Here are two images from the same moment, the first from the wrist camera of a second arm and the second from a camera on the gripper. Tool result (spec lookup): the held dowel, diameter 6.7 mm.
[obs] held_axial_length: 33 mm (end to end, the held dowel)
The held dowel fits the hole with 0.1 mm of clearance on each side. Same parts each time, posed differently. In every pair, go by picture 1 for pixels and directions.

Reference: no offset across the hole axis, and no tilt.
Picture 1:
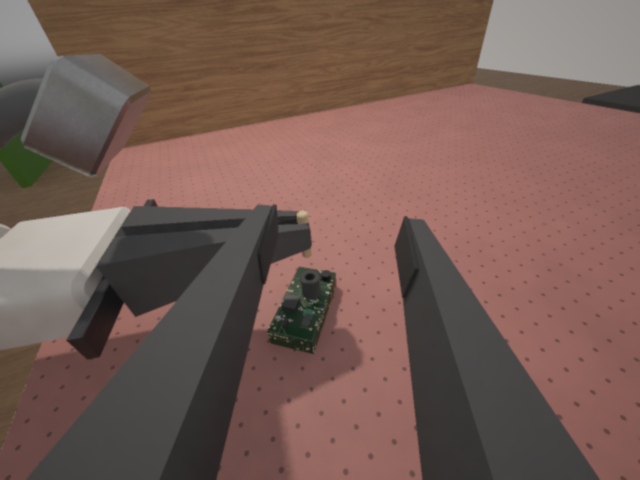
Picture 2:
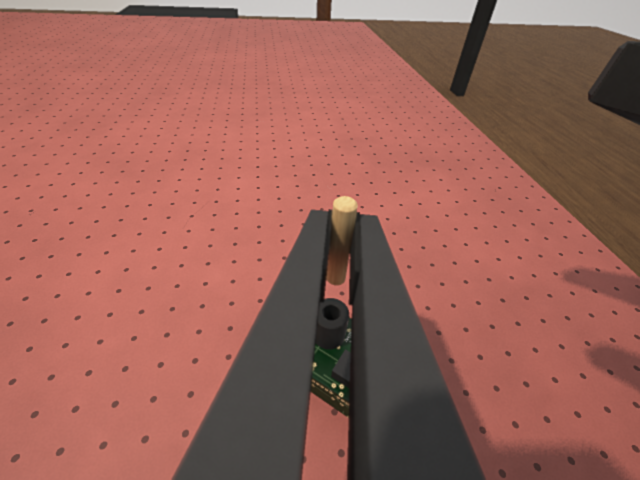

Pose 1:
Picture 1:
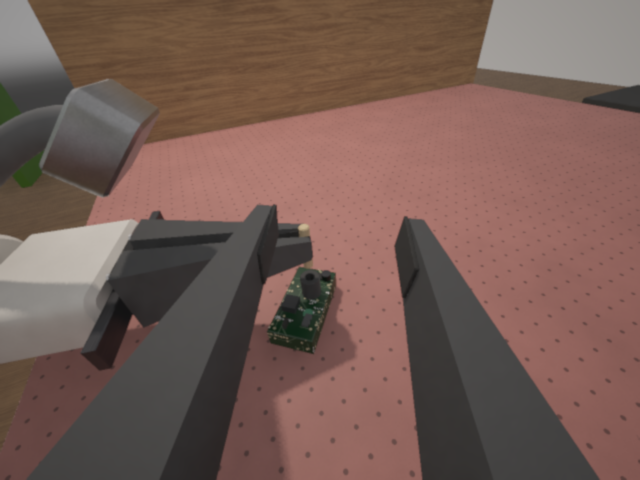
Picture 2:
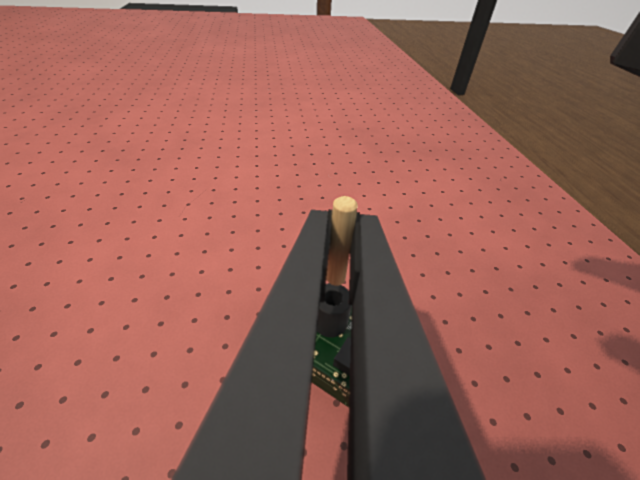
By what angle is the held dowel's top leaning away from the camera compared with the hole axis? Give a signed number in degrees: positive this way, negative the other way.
0.0
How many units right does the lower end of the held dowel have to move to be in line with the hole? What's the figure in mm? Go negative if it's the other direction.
0
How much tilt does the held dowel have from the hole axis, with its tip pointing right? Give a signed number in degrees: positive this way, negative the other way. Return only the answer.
0.0

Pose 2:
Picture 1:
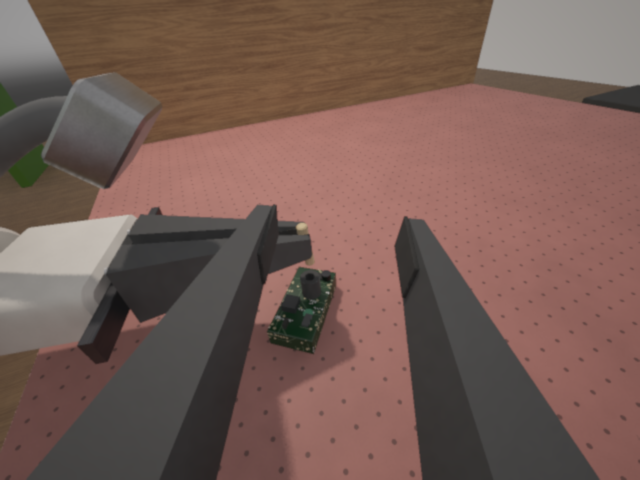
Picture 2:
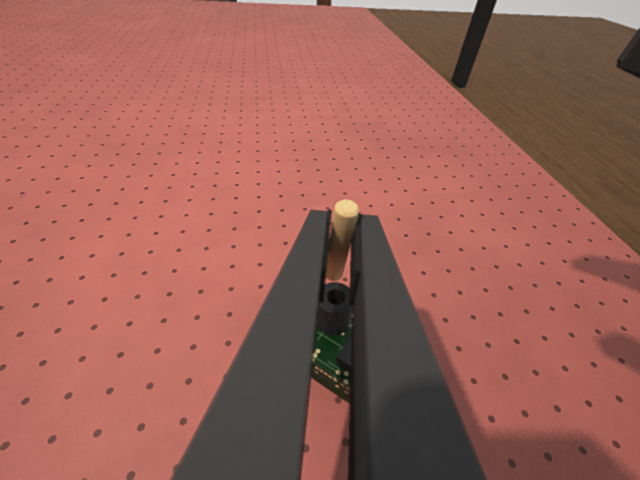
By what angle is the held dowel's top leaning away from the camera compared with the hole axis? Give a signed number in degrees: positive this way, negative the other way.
-2.6
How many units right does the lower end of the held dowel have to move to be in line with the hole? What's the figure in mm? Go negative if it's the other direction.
-1
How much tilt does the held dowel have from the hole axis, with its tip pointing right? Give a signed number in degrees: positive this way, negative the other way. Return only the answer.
+4.7

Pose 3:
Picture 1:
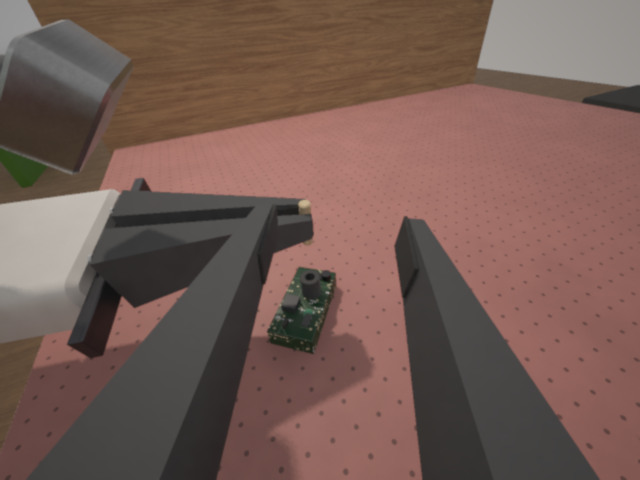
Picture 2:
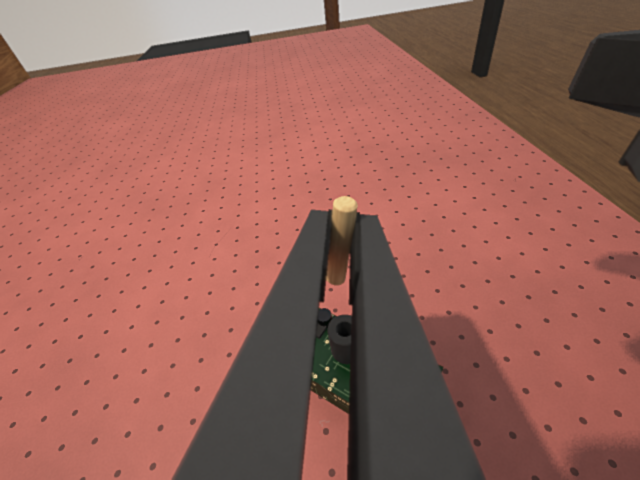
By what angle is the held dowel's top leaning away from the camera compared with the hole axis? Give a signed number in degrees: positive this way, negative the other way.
-9.1
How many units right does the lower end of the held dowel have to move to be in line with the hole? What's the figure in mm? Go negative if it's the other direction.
-1
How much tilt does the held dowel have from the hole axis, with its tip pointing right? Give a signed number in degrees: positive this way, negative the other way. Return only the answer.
-1.0

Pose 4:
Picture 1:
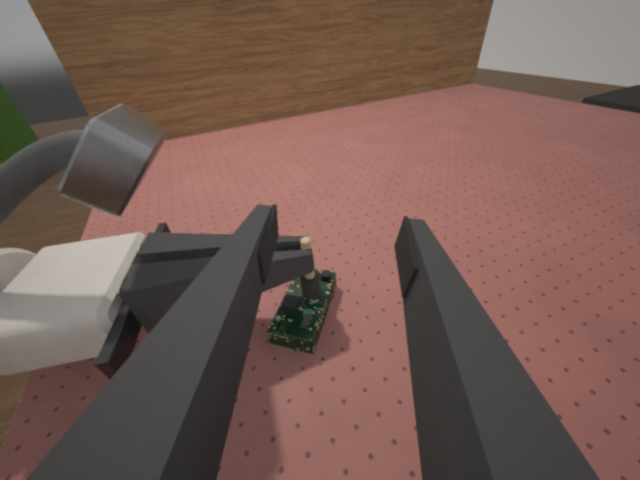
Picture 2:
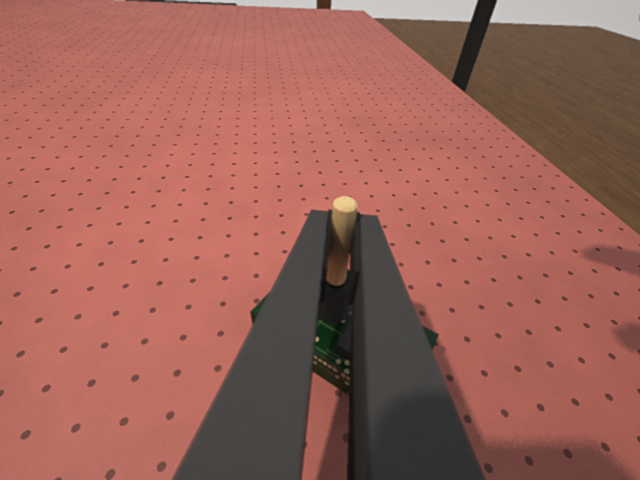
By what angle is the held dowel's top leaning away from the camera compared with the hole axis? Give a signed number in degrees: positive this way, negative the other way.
+0.4
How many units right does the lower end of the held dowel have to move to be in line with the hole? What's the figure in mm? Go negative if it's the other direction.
0
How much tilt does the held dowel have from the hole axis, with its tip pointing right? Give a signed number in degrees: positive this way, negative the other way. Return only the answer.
0.0
